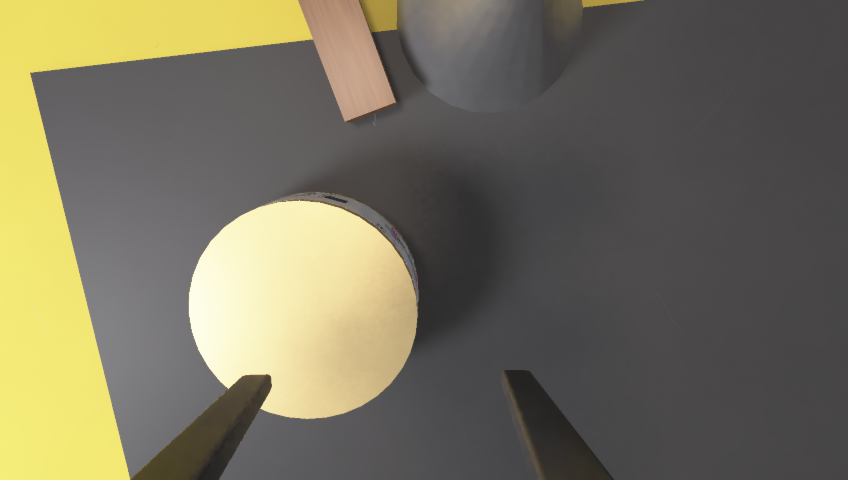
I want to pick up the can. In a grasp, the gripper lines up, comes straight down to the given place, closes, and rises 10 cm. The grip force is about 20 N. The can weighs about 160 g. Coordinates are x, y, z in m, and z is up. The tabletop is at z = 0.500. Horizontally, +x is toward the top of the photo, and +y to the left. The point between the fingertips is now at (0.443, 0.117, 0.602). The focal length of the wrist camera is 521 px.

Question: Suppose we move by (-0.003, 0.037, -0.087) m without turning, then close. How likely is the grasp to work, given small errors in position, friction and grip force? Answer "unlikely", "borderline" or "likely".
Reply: unlikely

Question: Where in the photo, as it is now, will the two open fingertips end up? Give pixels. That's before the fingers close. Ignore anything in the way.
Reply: (243, 291) and (380, 289)

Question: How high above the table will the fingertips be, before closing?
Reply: 0.015 m

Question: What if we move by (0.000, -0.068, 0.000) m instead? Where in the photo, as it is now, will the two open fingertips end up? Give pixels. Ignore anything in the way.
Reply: (549, 381) and (779, 377)

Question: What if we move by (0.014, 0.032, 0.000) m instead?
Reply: (132, 325) and (366, 320)
